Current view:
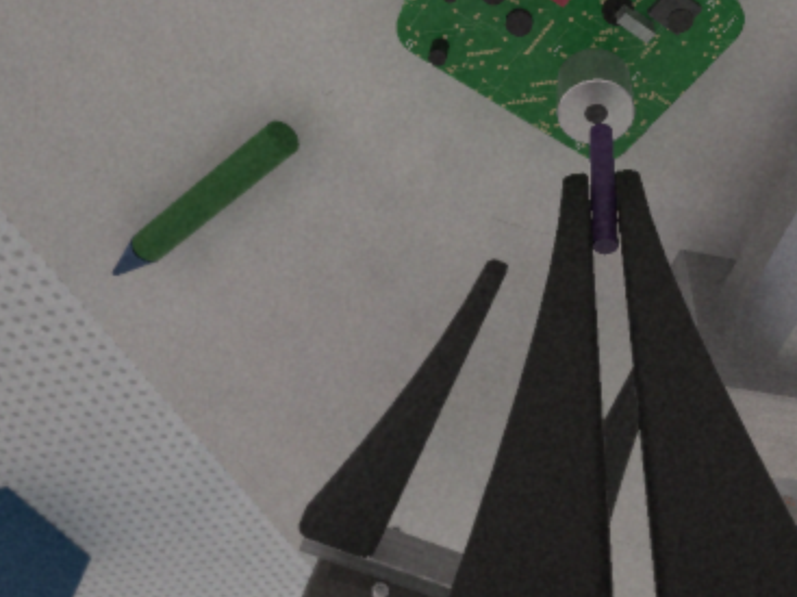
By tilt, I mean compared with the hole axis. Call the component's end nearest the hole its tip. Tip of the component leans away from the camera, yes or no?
No

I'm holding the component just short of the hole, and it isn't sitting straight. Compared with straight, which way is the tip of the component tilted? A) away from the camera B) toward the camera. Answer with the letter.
B

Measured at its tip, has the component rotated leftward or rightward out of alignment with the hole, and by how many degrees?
Rightward, 2°

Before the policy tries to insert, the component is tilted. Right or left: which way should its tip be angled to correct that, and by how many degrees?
Left, 2 degrees

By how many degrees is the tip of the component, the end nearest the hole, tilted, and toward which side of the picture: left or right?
2° to the right

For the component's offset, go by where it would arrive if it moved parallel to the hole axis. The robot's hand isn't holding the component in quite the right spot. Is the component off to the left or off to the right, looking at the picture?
It's off to the right.

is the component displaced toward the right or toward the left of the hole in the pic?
toward the right
